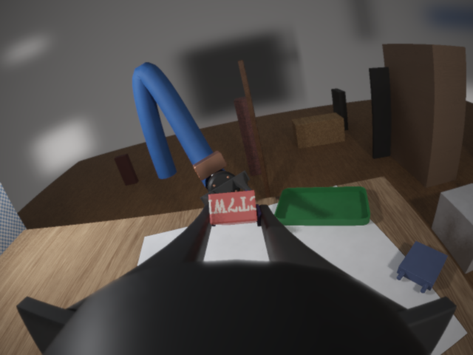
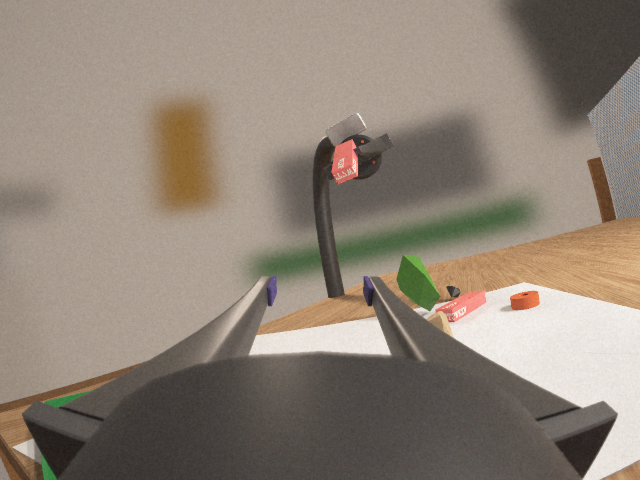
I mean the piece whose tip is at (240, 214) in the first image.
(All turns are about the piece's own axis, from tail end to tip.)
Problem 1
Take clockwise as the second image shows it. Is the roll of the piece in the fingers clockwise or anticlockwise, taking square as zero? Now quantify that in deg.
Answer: clockwise, 4.8°
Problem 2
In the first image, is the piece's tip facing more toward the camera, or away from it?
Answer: away
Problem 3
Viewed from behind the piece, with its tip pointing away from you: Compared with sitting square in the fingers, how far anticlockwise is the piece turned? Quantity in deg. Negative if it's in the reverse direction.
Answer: 4.8
